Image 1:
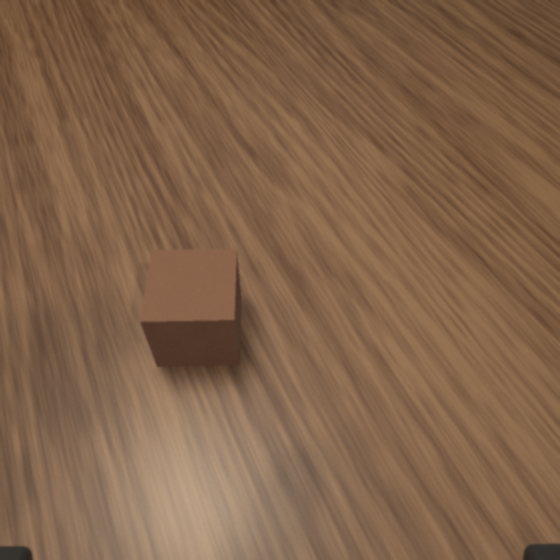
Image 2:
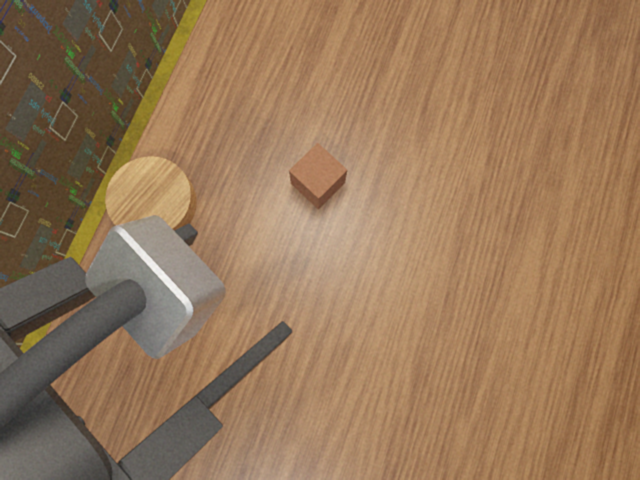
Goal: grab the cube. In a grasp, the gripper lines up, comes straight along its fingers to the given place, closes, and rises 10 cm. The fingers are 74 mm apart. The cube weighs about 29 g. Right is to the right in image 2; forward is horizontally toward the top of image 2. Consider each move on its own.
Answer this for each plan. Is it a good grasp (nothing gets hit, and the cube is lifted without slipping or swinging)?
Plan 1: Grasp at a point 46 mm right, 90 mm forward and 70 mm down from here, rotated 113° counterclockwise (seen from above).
Yes
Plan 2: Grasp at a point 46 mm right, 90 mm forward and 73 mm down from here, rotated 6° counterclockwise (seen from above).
Yes
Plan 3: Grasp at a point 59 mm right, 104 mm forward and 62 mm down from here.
Yes
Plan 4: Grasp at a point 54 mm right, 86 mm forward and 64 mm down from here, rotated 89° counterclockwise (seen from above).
Yes
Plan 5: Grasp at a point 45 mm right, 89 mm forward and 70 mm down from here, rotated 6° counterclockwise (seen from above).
Yes
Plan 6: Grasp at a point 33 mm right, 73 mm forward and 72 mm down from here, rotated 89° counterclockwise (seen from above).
No
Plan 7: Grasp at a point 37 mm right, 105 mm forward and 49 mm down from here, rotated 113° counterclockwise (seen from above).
No
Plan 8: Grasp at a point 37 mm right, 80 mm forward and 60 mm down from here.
No
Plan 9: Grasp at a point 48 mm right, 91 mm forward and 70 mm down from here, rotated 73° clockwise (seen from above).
Yes
